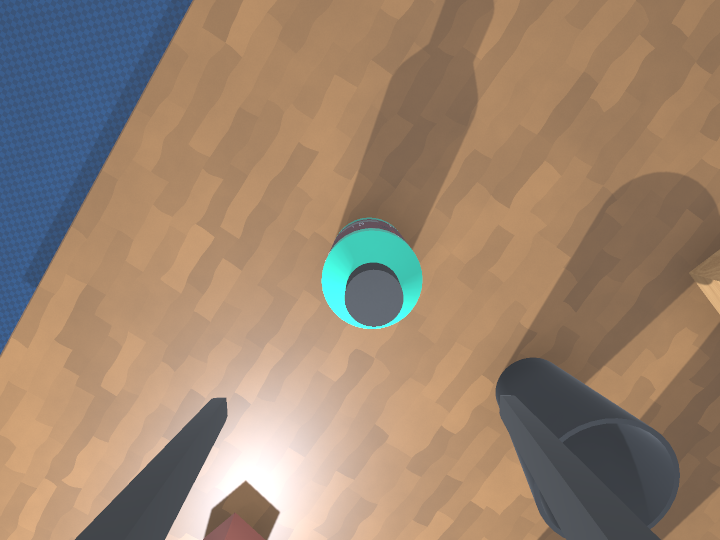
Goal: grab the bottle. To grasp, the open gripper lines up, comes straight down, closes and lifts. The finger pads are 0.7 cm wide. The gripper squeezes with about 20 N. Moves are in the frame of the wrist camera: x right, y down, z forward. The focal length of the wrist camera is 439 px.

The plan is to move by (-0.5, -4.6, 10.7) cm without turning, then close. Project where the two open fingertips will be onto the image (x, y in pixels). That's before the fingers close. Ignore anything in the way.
(279, 255) and (425, 254)

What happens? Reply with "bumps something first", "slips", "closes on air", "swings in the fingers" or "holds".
slips

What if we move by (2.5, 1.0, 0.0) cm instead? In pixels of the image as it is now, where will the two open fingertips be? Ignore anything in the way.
(314, 440) and (586, 438)
